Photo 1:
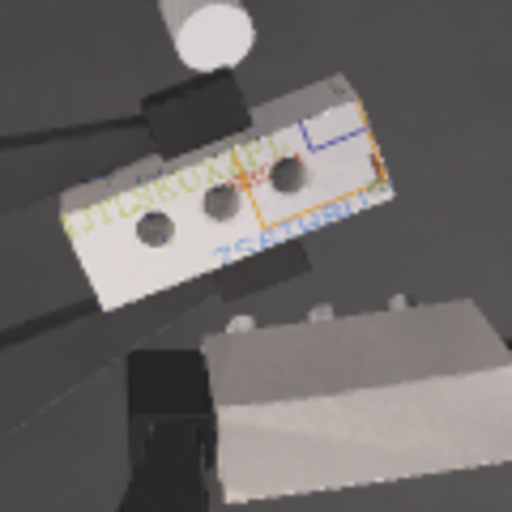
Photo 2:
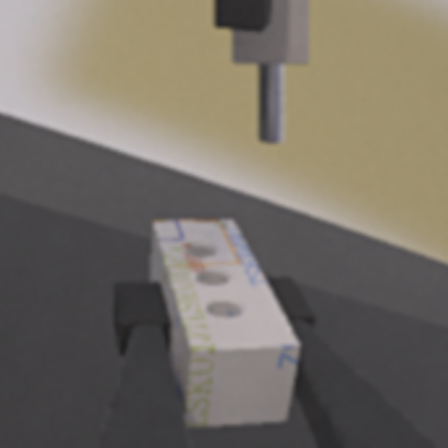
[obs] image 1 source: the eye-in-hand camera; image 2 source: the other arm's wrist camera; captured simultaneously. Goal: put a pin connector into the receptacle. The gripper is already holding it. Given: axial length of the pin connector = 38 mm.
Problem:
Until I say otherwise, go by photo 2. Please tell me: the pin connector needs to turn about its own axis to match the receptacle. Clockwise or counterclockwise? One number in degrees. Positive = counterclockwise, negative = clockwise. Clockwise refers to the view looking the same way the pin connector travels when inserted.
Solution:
16

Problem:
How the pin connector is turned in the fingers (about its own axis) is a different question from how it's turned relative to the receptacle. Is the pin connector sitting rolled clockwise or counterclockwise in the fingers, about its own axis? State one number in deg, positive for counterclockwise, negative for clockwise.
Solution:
7

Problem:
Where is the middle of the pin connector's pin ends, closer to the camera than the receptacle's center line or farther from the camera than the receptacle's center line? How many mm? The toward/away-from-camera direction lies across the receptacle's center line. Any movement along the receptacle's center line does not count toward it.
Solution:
Farther, 11.7 mm

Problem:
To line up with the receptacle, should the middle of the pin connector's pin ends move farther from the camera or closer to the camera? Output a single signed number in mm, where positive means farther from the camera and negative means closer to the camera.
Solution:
-11.7

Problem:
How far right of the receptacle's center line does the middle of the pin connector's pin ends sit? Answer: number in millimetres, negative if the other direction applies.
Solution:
9.2

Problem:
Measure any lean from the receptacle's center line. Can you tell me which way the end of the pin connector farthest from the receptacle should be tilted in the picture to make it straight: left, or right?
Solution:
Right

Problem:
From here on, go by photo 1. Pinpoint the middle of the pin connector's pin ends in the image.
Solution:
[323, 319]

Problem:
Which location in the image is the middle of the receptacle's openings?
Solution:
[222, 204]

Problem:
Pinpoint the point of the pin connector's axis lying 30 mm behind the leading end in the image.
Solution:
[361, 408]

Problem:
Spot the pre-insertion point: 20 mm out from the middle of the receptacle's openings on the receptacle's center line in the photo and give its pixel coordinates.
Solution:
[233, 251]

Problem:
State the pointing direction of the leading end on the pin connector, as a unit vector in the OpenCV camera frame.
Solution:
[0.00, -0.26, 0.97]

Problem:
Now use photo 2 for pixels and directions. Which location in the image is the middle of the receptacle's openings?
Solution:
[211, 275]

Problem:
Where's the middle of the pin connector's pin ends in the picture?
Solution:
[270, 122]

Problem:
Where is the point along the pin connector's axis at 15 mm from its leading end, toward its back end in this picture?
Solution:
[270, 46]

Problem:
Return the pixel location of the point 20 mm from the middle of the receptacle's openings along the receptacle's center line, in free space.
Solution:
[218, 179]

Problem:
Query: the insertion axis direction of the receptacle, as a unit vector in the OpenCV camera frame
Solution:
[0.02, 0.93, 0.37]

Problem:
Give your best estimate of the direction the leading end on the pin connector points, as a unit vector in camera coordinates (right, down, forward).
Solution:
[0.09, 0.93, 0.34]

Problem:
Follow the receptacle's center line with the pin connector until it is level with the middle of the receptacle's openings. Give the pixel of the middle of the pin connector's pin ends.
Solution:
[259, 254]

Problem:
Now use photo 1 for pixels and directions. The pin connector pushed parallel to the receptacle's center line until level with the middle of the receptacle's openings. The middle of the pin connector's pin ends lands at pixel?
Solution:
[296, 245]
